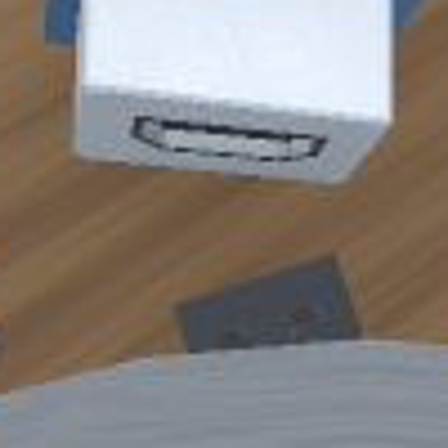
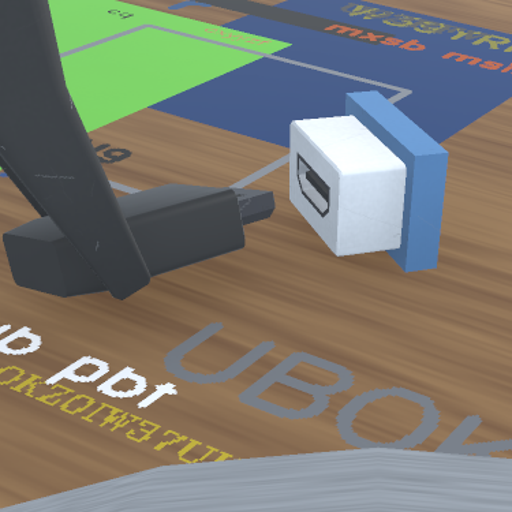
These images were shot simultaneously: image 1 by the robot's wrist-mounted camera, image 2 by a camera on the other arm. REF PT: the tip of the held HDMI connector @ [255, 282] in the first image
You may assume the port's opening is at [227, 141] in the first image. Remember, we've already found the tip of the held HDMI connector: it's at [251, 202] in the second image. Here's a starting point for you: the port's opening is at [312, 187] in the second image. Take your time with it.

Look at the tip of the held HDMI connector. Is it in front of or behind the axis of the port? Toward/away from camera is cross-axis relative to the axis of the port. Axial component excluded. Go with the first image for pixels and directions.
Behind

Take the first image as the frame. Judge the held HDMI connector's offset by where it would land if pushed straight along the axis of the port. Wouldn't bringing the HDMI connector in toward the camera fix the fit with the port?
Yes

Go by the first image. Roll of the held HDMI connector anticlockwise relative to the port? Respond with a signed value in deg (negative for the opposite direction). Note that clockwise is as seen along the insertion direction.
17

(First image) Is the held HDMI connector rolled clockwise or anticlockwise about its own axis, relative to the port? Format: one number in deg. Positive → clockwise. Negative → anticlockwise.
-17

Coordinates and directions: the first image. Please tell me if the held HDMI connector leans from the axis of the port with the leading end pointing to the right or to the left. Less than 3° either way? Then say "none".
Left

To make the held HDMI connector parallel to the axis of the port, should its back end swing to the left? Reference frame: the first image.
Yes

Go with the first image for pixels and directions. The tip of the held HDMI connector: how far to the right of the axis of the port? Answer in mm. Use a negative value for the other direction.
2.6

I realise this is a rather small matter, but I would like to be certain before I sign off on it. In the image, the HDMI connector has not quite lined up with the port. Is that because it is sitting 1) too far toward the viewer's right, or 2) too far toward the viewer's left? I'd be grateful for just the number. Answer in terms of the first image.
1

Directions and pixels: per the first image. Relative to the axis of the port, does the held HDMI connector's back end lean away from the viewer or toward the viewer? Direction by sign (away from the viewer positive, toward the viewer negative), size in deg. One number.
3

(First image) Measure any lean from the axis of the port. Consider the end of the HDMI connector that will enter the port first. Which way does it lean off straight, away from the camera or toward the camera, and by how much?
Toward the camera, 3°
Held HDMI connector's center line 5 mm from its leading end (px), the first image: [274, 338]
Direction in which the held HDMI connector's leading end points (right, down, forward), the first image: [-0.32, -0.94, 0.08]
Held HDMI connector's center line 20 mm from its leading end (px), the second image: [152, 230]
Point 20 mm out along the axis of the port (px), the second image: [202, 199]
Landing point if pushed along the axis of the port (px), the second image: [318, 194]
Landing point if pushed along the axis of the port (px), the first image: [258, 145]
